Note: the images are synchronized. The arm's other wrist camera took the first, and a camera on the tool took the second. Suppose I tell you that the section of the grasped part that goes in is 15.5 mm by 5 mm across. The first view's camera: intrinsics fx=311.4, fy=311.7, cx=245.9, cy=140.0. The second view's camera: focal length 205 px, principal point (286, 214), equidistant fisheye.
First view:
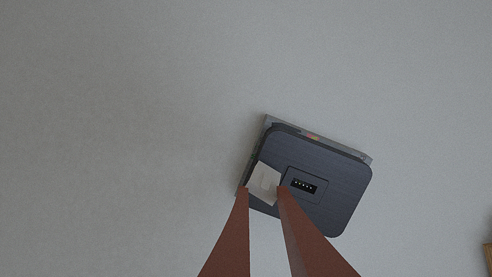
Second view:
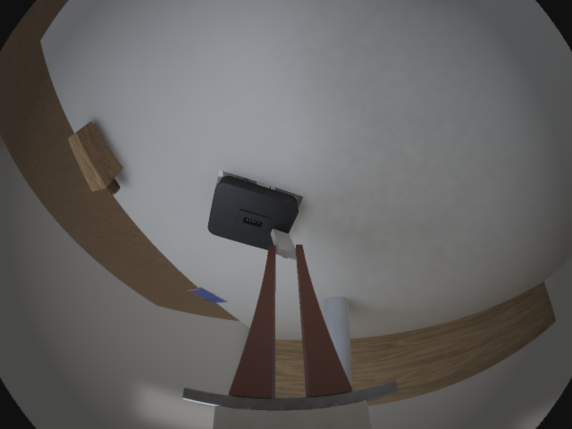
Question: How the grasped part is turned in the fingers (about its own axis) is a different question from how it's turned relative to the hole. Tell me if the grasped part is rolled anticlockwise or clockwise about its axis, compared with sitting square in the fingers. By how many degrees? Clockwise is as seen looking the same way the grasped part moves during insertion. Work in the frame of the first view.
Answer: Clockwise, 29°

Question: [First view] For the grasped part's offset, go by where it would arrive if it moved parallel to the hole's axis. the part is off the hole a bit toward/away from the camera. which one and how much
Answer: toward, 17.4 mm

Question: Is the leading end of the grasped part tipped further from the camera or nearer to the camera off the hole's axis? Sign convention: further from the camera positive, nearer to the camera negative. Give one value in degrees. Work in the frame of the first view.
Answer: -2

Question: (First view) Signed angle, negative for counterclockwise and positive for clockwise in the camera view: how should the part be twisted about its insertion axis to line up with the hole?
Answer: -8°

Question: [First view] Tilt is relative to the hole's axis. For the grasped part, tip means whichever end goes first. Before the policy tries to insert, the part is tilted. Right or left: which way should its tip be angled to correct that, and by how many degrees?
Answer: Left, 12 degrees
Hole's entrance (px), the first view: (303, 186)
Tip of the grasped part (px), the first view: (268, 170)
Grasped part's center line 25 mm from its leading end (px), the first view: (261, 189)
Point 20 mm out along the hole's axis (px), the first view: (310, 199)
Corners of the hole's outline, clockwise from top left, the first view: (293, 177), (317, 186), (313, 194), (289, 185)
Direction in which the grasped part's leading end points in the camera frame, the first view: [0.19, -0.32, 0.93]
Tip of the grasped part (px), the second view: (279, 233)
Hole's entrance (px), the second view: (252, 222)
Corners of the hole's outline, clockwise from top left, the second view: (244, 217), (262, 222), (260, 227), (242, 222)
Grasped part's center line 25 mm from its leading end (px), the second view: (286, 250)
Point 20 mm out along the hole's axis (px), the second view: (249, 237)
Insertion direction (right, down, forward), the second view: [-0.03, -0.52, 0.85]
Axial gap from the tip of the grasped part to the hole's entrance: 0.19 cm
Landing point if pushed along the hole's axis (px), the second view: (279, 232)
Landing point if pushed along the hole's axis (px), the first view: (268, 168)

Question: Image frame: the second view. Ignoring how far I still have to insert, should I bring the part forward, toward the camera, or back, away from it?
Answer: I should bring it forward.

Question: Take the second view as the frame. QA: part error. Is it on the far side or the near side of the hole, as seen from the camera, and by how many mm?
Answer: Far side, 7.6 mm
